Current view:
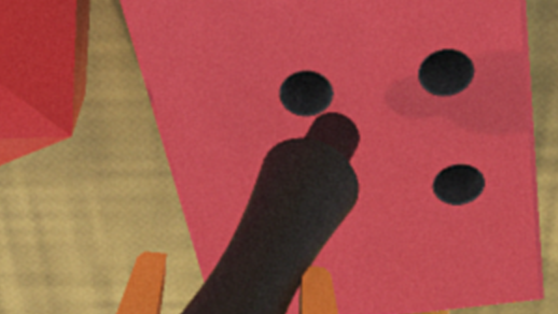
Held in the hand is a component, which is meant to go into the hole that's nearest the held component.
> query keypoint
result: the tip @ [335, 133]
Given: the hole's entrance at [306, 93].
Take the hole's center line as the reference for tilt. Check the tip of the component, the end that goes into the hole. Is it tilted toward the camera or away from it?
Away from it
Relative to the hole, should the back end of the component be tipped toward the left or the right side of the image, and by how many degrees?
Toward the right side, 17 degrees
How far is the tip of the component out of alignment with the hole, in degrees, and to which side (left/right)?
17 degrees, right
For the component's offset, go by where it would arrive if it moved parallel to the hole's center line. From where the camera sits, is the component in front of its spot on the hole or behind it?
behind
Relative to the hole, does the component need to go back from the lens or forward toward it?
Forward toward the lens, 0.9 mm.
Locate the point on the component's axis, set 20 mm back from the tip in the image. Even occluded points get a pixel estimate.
[300, 198]
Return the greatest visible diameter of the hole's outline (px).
50 px
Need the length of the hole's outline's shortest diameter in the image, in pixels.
42 px
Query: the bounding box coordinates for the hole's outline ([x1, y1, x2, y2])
[281, 72, 331, 114]
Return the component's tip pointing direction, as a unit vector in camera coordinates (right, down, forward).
[0.36, -0.58, 0.73]
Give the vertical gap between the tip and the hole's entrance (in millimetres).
11.2 mm
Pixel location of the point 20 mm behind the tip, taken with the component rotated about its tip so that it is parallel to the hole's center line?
[337, 205]
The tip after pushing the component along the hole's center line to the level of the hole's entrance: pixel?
[335, 97]
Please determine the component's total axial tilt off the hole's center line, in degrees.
17°
